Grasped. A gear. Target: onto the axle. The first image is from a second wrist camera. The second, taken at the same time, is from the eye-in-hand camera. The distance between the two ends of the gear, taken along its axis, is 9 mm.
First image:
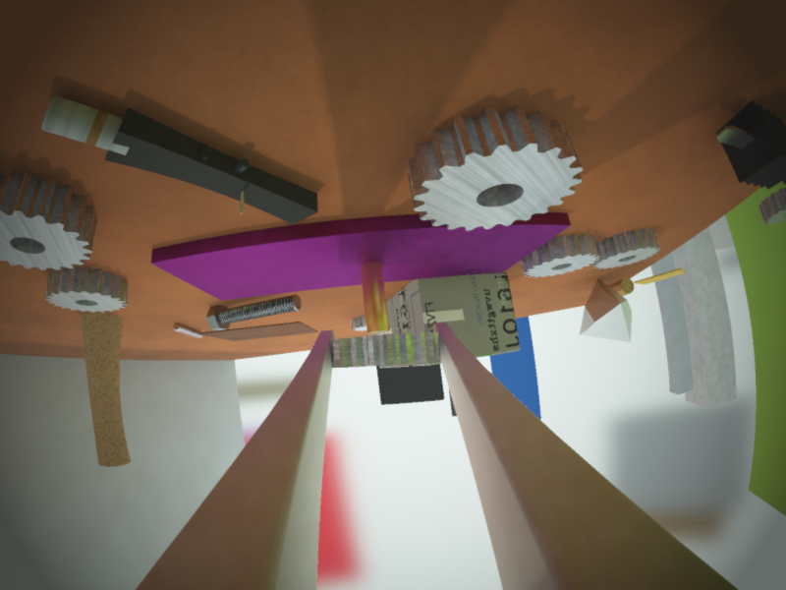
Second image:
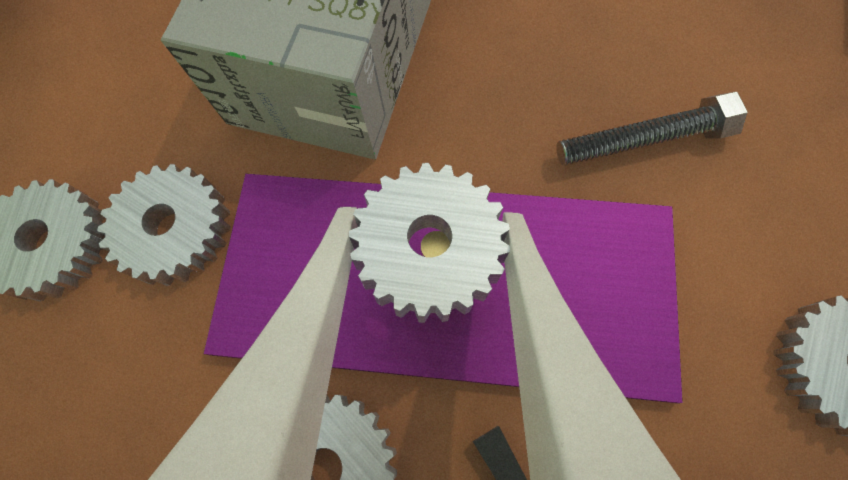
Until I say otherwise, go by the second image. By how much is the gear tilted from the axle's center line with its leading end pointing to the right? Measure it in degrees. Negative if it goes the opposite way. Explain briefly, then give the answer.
Leading end at [429, 247]
10 mm back along its center line: [429, 233]
If it were straight, that would be at [427, 234]
The difference has a component of 2.2 px to the right
At about 4.55 px/mm, that's 2.2 / 4.55 = 0.5 mm
Its tail end leans asin(0.5 / 10) = 3° that way, so its leading end points to the left
=> -3
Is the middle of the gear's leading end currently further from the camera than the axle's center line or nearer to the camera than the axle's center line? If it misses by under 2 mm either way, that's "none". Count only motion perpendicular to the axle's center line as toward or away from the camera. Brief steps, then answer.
The second image: leading end at [429, 247], axle at [436, 245]
The first image: leading end at [384, 338], axle at [378, 332]
Let g be the gap along the axis, d the offset away from the second image's camera, and s the offset to the right in the second image
s ≈ -1.8 mm
In the second image it looks -0.3 mm out along the axis: 0.3 g + 0.95 d + 0.02 s = -0.3
In the first image it looks 2.3 mm out along the axis: 1.0 g + 0.09 d + 0.01 s = 2.3
Solving: g = 2.4 mm, d = -1.0 mm
=> none
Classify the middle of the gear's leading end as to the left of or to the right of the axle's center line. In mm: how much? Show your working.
Leading end at [429, 247], axle at [436, 245]
Gap along the axis ≈ 2.4 mm
Pushed straight on, it lands at [429, 250]
Its miss has a component of 7.4 px to the left
Scale that way ≈ 4.12 px/mm
Offset = 7.4 / 4.12 = 1.8 mm
=> Left, 1.8 mm
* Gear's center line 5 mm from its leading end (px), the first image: [385, 353]
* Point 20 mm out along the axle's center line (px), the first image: [385, 391]
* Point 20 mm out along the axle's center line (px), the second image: [434, 216]
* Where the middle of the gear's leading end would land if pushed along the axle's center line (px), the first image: [383, 331]
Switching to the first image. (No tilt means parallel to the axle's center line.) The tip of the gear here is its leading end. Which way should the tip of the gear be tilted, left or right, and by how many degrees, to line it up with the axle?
Left, 3 degrees
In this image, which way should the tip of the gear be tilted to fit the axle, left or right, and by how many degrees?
Left, 3 degrees
